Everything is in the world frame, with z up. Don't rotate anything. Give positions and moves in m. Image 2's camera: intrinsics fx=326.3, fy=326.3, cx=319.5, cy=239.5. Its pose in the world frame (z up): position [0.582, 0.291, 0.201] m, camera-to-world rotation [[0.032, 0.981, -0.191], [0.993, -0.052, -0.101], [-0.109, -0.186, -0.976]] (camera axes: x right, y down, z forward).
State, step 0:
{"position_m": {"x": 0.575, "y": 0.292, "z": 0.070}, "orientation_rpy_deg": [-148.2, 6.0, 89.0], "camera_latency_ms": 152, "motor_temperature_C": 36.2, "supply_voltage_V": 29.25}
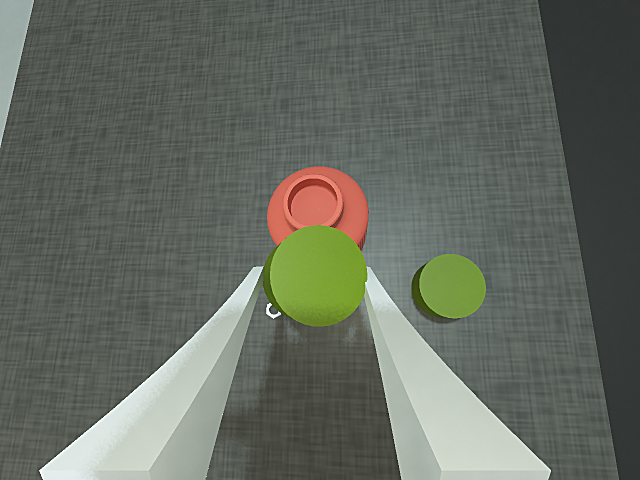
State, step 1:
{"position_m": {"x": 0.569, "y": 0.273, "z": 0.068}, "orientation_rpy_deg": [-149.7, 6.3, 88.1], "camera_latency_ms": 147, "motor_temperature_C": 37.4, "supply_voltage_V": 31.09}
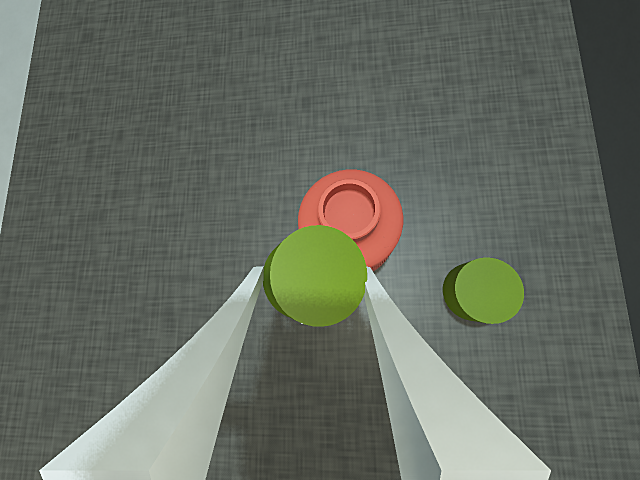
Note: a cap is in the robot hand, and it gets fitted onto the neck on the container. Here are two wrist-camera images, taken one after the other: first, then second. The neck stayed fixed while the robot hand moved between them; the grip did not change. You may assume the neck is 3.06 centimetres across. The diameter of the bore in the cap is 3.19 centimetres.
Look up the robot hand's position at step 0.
{"x": 0.575, "y": 0.292, "z": 0.070}
